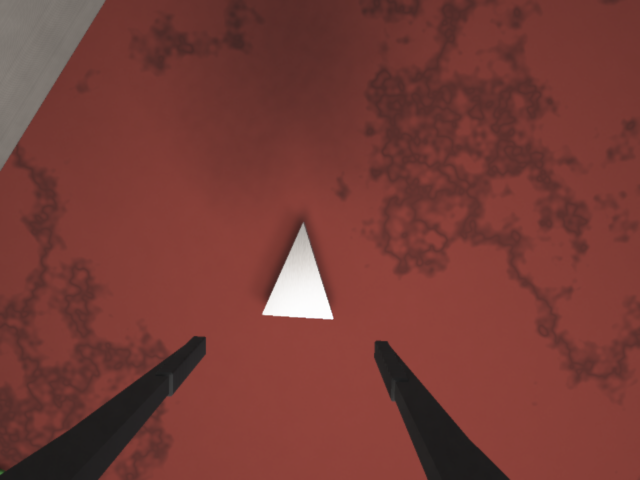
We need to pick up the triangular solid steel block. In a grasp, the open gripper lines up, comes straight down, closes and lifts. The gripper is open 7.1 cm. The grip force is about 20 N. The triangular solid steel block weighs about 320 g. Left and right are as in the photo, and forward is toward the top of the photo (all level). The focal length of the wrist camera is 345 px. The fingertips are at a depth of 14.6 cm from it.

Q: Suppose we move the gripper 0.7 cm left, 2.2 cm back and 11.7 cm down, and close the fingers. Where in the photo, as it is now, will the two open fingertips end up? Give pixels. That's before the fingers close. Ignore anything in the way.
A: (247, 316) and (340, 318)

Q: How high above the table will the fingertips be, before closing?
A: 0.9 cm

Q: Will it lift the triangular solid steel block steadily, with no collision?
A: No.
